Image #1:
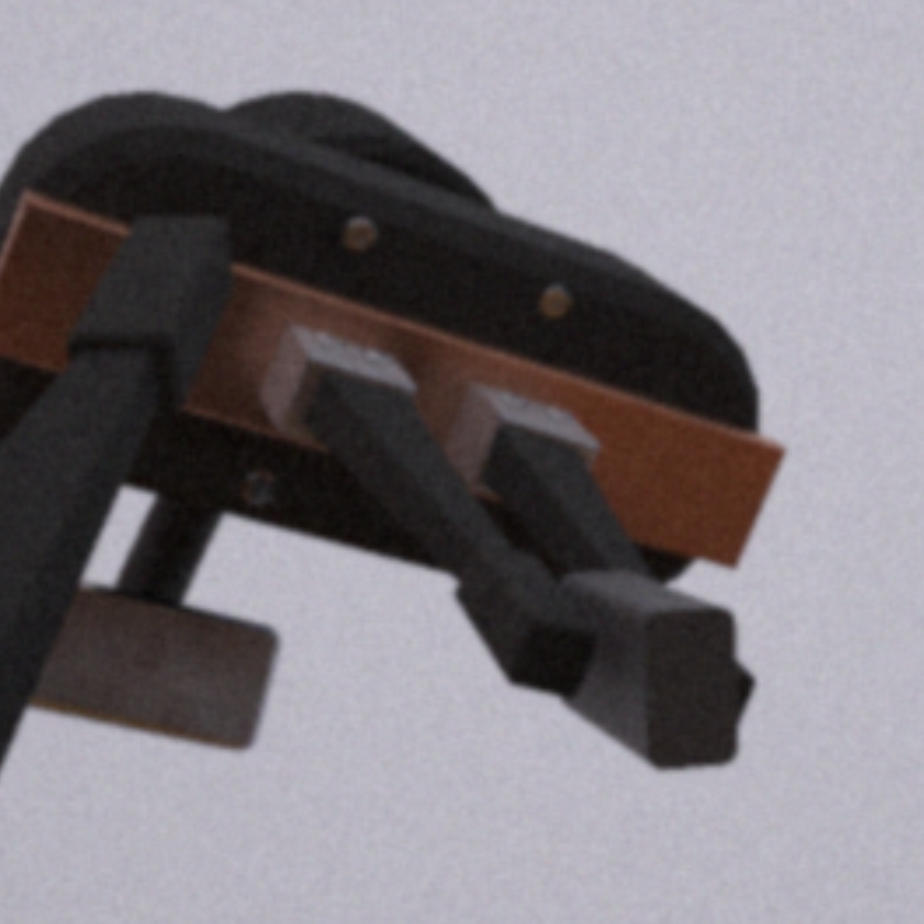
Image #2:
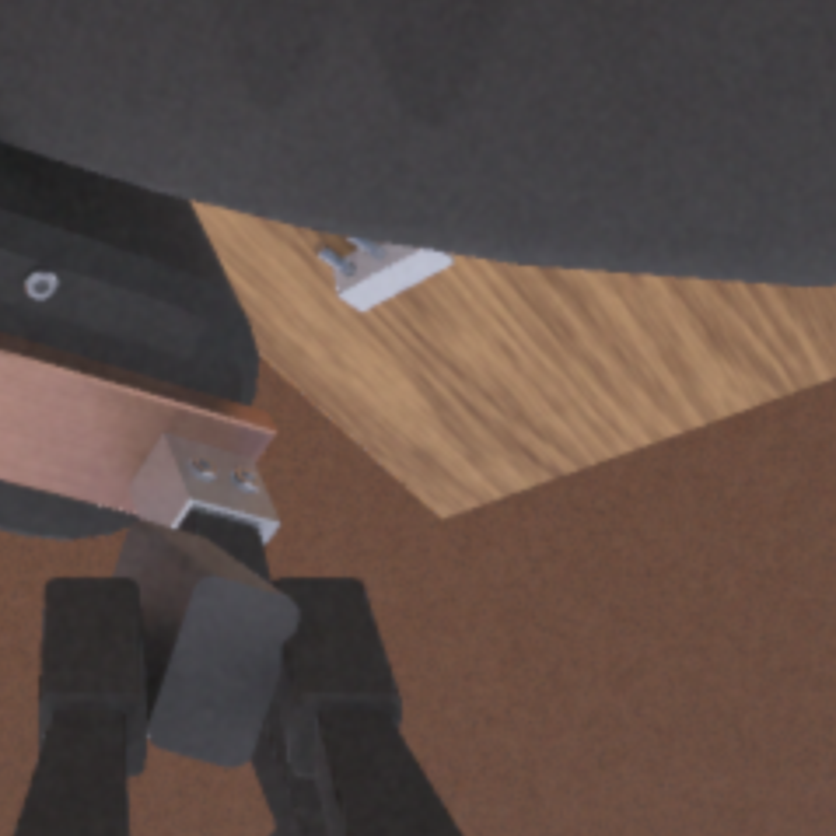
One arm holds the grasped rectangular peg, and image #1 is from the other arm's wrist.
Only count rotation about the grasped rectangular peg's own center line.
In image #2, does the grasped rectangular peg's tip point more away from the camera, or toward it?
away
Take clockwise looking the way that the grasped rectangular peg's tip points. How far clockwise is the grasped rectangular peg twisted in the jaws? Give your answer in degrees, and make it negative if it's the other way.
18
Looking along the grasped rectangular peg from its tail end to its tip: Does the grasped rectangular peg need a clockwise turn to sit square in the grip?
no
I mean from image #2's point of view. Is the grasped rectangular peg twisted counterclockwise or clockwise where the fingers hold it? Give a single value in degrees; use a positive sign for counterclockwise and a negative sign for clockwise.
-18
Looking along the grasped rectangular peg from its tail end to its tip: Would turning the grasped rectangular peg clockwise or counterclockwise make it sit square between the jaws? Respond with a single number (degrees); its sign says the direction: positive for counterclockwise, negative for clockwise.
18
